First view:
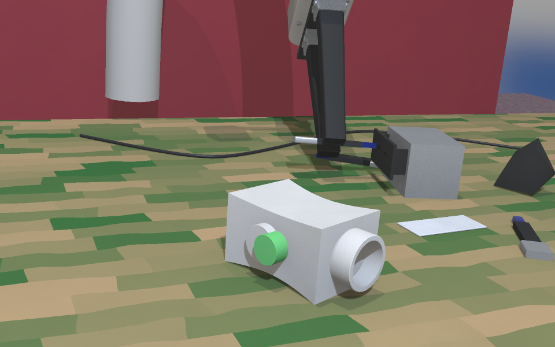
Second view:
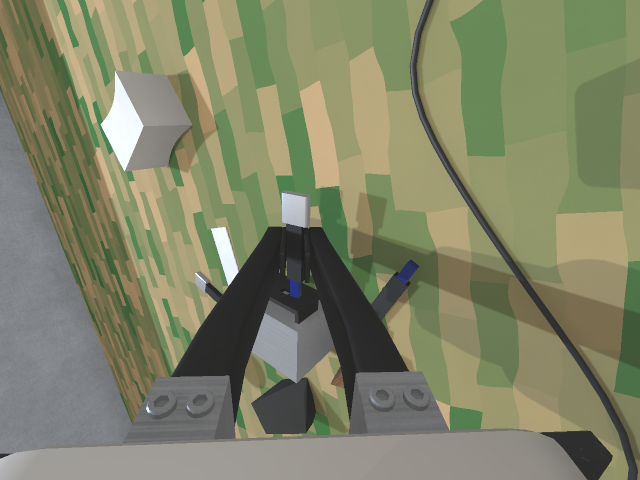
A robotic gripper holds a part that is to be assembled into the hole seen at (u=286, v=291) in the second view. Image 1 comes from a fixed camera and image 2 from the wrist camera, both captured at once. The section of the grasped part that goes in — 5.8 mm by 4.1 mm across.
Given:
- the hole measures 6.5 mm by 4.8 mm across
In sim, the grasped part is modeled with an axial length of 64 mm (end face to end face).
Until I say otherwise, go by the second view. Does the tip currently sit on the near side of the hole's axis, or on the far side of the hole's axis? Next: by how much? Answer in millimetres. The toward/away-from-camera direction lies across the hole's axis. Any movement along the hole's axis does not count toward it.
near side, 5 mm
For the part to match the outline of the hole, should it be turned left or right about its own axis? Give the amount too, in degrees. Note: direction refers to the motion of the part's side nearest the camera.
Can't tell exactly from this view: somewhere between 27° left and 8° right. A closer look or another angle would help.
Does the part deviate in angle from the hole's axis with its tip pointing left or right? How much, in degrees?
right, 1°
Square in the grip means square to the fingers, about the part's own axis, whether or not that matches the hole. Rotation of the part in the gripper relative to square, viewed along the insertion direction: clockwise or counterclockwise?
Clockwise
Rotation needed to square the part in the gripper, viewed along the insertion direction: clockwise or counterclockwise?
Counterclockwise
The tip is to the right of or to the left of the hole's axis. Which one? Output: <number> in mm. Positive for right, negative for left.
6
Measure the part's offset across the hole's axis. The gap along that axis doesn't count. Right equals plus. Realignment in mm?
-6 mm
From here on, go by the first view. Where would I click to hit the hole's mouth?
(378, 148)
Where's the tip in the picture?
(375, 145)
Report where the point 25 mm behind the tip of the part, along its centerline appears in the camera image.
(344, 143)
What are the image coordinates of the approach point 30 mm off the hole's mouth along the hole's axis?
(340, 146)
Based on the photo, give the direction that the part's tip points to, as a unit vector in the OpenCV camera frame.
[0.99, 0.07, 0.13]
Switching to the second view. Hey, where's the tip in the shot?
(295, 295)
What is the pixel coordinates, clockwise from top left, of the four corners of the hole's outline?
(279, 290), (284, 287), (292, 291), (287, 294)
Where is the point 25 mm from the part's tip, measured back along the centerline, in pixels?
(295, 259)
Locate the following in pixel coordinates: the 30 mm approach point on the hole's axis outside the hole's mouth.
(285, 247)
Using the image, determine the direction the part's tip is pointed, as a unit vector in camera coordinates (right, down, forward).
[-0.04, 0.90, 0.44]
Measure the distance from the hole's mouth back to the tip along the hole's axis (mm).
1 mm
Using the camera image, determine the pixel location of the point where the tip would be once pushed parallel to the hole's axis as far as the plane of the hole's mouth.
(295, 296)
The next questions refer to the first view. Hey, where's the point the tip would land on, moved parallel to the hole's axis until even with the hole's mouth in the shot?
(376, 145)
